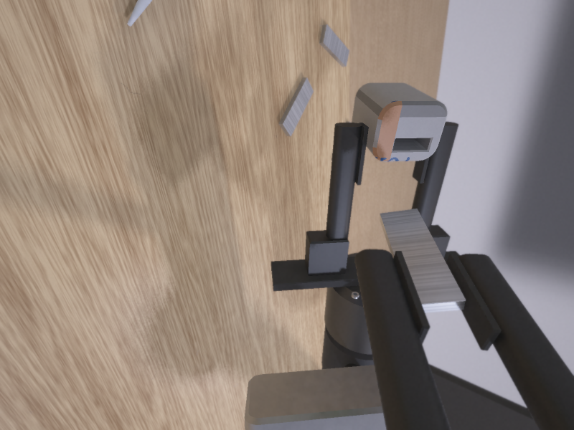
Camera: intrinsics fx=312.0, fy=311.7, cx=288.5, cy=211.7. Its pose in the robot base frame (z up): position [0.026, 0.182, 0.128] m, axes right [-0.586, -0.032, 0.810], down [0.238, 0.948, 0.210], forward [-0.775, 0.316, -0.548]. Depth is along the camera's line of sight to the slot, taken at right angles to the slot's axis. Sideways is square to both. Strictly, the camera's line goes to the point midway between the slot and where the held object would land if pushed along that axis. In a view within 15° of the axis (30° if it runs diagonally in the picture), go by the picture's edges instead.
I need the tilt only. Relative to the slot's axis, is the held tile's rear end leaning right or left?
left

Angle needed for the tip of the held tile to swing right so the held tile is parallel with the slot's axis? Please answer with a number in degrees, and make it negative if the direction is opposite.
-6

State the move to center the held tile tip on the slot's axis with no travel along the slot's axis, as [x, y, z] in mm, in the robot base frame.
[-2.7, -23.2, 12.5]

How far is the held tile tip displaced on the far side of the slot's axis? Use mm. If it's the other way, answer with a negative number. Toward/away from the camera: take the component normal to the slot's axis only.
+7.9

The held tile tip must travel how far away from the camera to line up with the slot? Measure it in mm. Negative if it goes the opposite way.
-7.9

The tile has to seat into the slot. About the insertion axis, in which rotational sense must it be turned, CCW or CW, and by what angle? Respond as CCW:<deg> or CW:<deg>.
CW:12

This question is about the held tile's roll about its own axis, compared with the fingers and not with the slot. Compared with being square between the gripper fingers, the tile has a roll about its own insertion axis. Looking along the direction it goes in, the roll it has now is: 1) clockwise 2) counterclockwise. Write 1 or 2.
2

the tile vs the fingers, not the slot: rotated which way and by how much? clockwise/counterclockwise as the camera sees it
counterclockwise, 12°

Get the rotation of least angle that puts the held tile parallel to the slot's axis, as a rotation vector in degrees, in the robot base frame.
[2, -8, 1]

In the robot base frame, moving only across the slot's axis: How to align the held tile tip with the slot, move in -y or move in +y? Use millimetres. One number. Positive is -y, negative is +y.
+23.2

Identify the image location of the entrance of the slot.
[412, 144]

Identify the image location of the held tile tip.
[398, 214]

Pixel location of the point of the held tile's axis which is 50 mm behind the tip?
[435, 301]

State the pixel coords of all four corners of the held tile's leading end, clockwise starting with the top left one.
[379, 213], [417, 208], [416, 216], [379, 221]

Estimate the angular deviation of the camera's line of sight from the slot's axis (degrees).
35 deg

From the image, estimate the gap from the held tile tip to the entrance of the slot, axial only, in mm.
25.2 mm

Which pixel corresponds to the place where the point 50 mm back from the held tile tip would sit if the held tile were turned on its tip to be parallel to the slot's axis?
[458, 300]

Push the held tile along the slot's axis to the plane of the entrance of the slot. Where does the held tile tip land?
[379, 187]
